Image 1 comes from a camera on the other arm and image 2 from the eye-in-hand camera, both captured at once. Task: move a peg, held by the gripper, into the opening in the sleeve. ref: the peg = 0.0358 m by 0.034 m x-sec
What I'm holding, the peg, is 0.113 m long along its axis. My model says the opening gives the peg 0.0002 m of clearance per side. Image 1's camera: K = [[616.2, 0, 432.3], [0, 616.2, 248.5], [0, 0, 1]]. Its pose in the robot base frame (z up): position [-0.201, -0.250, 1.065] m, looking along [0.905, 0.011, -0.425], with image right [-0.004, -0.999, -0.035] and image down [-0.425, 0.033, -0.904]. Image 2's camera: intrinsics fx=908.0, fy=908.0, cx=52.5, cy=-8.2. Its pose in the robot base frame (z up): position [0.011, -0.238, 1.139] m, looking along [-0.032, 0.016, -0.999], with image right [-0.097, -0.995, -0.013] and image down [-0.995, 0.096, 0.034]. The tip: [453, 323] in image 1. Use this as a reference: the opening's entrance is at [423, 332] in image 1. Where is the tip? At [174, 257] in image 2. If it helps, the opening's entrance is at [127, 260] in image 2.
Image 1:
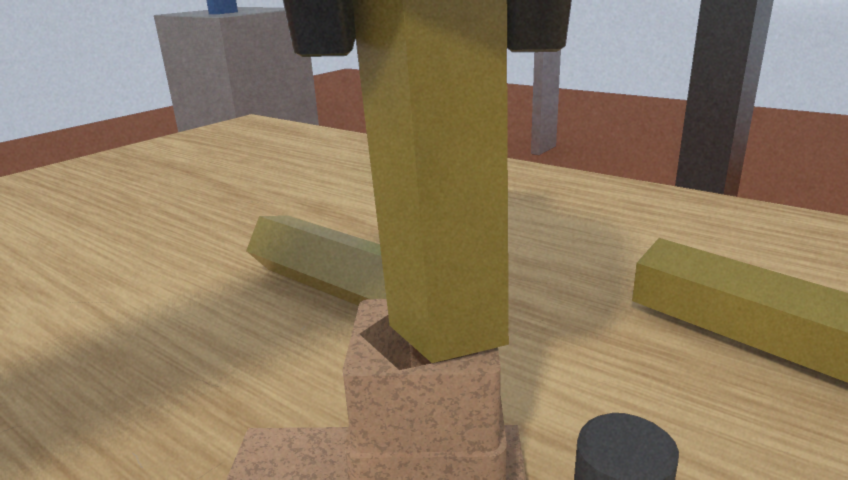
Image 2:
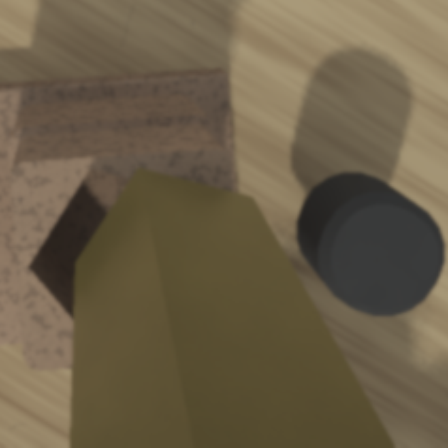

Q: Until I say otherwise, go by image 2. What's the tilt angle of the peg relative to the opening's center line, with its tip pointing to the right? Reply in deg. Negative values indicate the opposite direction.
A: 2

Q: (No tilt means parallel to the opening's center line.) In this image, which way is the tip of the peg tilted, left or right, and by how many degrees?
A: Right, 2 degrees

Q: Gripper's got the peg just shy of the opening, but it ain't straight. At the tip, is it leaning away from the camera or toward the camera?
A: Toward

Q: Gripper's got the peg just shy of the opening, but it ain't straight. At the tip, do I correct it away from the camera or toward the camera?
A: Away

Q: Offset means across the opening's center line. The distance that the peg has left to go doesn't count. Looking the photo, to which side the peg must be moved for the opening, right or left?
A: Left
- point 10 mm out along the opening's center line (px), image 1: [422, 303]
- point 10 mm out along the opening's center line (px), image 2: [130, 278]
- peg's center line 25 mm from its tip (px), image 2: [189, 317]
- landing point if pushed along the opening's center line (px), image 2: [172, 253]
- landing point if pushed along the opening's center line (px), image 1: [453, 330]
